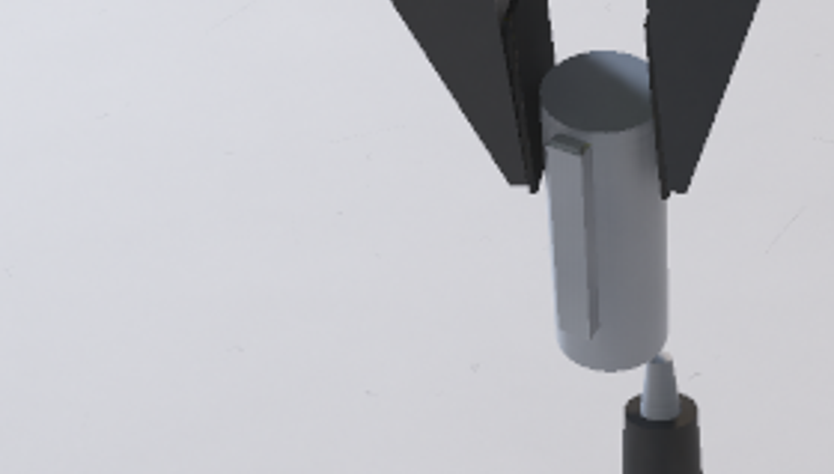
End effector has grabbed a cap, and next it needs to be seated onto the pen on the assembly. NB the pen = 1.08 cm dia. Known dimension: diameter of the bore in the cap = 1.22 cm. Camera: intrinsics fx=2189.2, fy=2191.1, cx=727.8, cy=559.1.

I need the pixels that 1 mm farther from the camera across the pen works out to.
4.0
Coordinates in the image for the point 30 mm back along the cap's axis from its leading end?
[605, 150]
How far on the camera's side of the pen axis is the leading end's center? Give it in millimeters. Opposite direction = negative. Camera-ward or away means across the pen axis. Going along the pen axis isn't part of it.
1
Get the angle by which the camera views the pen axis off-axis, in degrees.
59°
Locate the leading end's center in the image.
[612, 332]
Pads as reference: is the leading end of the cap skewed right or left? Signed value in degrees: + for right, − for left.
-5
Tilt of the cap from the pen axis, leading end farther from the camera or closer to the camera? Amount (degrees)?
farther, 16°
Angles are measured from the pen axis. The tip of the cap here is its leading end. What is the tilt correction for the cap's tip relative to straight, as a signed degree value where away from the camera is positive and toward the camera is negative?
-16°
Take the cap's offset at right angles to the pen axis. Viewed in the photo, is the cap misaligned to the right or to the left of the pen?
Left
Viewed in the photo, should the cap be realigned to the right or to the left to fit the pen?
Right
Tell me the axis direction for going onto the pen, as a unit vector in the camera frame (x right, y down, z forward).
[0.00, 0.81, 0.59]
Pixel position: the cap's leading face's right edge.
[668, 330]
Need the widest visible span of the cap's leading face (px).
113 px
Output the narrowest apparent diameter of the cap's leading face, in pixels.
81 px
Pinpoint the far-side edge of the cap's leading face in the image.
[611, 292]
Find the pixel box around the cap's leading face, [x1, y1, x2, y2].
[555, 292, 668, 373]
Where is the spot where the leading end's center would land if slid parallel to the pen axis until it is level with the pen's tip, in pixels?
[613, 361]
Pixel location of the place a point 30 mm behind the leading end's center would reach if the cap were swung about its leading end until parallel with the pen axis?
[602, 111]
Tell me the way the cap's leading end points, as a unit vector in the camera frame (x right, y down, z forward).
[-0.02, 0.62, 0.79]
